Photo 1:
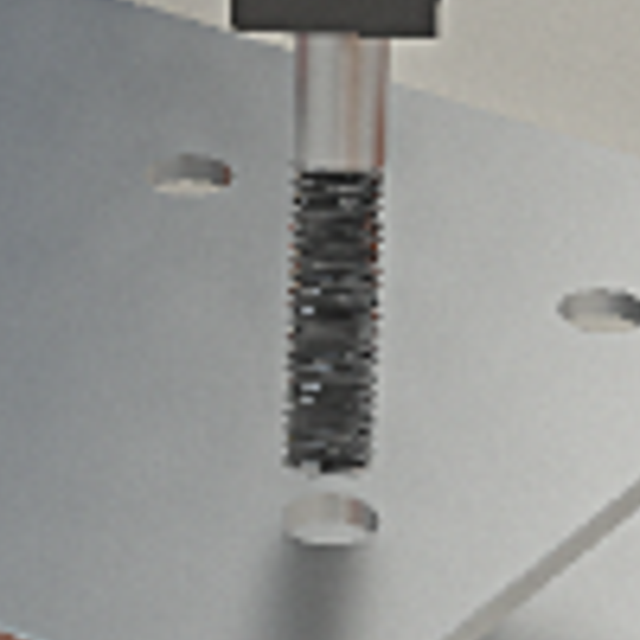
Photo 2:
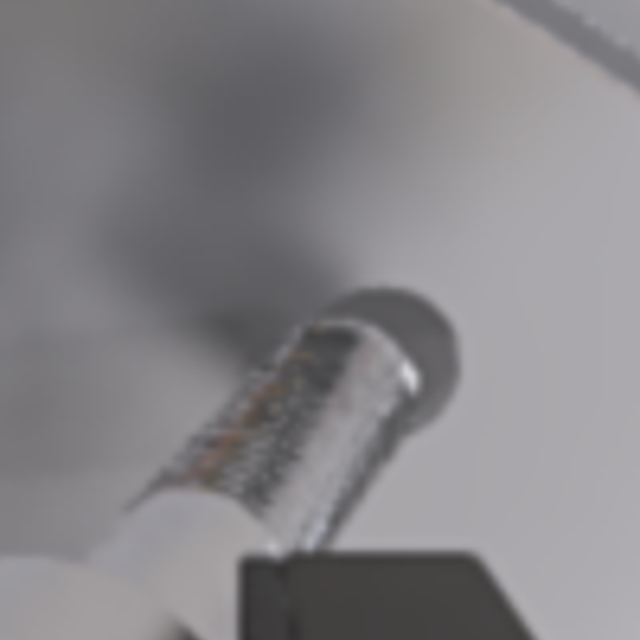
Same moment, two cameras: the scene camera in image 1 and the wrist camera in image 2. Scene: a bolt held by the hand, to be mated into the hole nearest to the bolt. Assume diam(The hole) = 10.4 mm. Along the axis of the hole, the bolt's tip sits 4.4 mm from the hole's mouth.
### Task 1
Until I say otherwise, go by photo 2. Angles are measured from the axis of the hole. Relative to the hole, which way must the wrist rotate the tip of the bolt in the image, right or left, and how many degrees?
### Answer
Left, 18.1 degrees
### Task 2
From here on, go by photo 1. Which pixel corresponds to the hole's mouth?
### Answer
(329, 518)
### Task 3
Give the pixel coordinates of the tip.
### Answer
(328, 468)
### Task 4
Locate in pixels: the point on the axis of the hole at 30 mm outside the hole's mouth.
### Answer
(339, 262)
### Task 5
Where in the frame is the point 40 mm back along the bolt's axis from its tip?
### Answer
(341, 83)
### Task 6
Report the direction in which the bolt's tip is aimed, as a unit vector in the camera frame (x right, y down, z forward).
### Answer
[-0.03, 0.98, 0.20]
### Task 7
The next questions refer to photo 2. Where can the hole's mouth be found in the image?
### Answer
(379, 365)
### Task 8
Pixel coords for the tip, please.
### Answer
(341, 393)
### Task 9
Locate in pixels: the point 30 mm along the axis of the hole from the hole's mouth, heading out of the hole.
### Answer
(440, 539)
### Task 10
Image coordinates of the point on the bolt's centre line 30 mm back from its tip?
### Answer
(202, 566)
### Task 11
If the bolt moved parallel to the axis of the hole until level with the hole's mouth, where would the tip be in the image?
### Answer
(334, 371)
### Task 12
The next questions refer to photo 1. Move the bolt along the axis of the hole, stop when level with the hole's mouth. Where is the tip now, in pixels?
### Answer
(326, 505)
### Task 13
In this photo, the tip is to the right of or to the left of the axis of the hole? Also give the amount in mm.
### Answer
left, 0.4 mm
